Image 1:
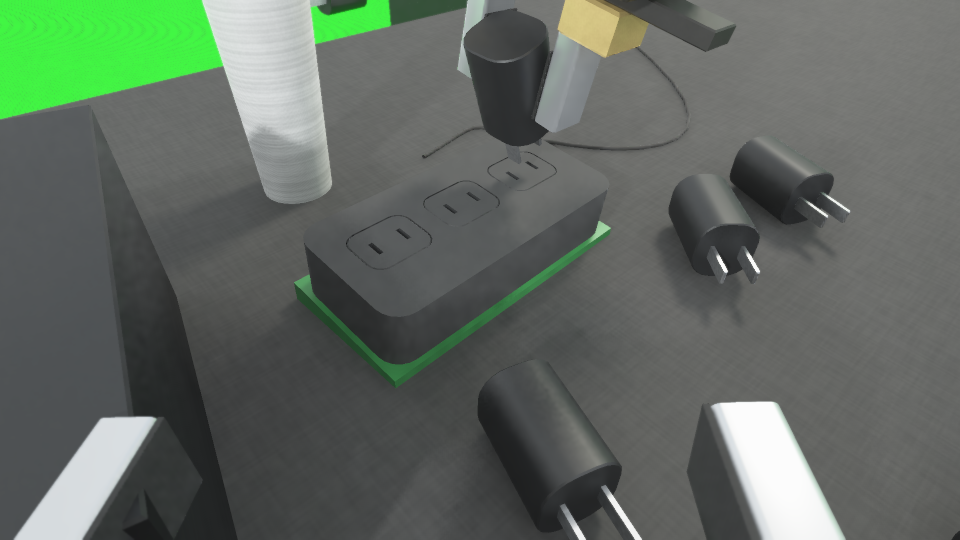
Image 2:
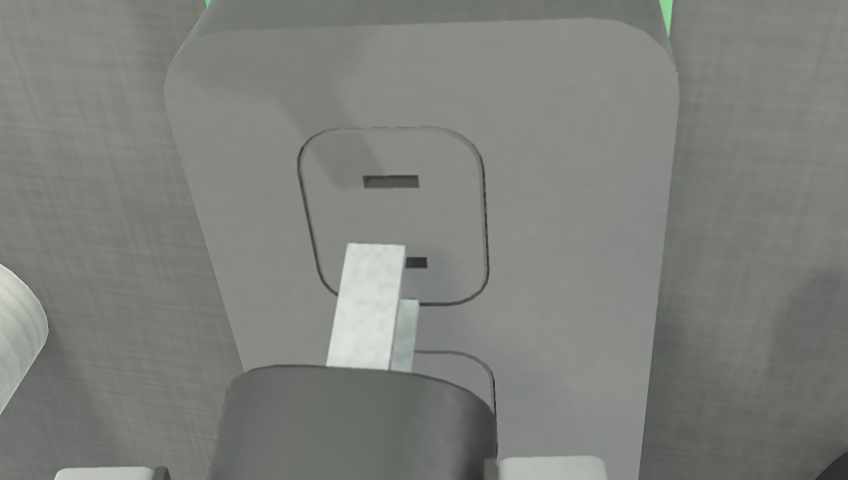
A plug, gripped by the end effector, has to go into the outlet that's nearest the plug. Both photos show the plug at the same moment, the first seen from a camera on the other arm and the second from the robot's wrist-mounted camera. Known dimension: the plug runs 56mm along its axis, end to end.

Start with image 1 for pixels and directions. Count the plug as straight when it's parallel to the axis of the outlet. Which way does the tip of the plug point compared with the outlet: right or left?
Right

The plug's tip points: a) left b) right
b

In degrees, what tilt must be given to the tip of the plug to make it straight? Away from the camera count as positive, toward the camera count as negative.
-14°

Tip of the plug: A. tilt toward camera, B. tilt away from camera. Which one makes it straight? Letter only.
A

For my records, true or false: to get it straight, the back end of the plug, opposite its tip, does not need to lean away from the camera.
False
